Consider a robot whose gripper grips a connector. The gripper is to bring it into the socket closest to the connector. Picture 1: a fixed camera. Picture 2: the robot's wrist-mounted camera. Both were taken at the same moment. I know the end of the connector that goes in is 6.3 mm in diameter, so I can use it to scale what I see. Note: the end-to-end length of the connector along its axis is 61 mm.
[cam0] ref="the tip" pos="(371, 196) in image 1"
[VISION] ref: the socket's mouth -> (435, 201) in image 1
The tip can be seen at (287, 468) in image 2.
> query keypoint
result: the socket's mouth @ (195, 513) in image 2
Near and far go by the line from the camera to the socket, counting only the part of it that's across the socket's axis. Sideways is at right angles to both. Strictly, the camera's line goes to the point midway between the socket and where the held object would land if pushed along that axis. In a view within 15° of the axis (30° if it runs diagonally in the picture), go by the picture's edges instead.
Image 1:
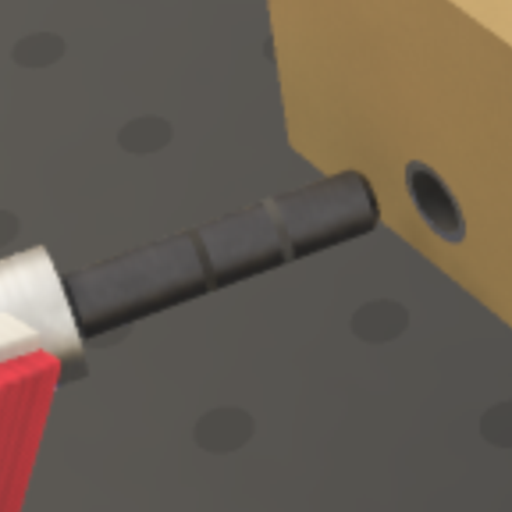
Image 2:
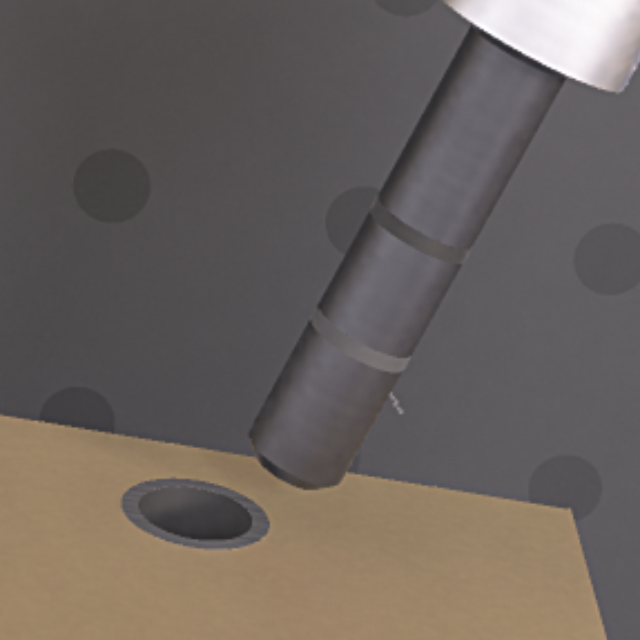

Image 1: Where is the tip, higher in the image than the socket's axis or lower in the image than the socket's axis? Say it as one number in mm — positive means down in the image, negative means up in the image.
-3.7
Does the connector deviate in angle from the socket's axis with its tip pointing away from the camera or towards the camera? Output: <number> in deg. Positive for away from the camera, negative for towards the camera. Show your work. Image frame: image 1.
If it were straight, the connector would be seen about 67° from end-on
It's seen about 80° from end-on
Its rear end leans 80 - 67 = 13° away from the camera, so its tip points towards the camera
So: -13
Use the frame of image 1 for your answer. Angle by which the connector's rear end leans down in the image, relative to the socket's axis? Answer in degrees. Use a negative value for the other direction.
-12
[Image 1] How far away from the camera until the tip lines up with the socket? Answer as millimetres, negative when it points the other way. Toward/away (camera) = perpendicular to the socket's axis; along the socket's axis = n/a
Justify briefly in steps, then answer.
Image 1: tip at (371, 196), socket at (435, 201)
Image 2: tip at (287, 468), socket at (195, 513)
Let g be the gap along the axis, d the offset away from image 1's camera, and s the offset downward in image 1
s ≈ -3.7 mm
In image 1 it looks 4.8 mm out along the axis: 0.92 g + 0.4 d = 4.8
In image 2 it looks 4.9 mm across the axis (right is positive): 0.6 d - 0.8 s = 4.9
Solving: g = 3.8 mm, d = 3.2 mm
So: -3.2
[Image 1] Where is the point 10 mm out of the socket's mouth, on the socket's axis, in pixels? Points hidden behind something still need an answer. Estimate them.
(351, 255)
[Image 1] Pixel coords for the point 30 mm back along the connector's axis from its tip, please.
(64, 310)
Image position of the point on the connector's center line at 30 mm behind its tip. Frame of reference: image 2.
(527, 36)
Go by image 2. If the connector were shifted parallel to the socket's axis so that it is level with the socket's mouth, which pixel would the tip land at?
(276, 526)
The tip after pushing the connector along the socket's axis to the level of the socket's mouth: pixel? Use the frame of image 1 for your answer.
(402, 176)
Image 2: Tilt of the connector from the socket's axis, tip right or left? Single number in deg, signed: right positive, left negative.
-17
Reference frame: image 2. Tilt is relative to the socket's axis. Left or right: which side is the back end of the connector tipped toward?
Right
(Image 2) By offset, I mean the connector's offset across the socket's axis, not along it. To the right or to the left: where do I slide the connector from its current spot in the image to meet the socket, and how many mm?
To the left, 4.9 mm
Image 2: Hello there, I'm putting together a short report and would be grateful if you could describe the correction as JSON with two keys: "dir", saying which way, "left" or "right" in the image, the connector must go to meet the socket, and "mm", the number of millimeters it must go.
{"dir": "left", "mm": 4.9}
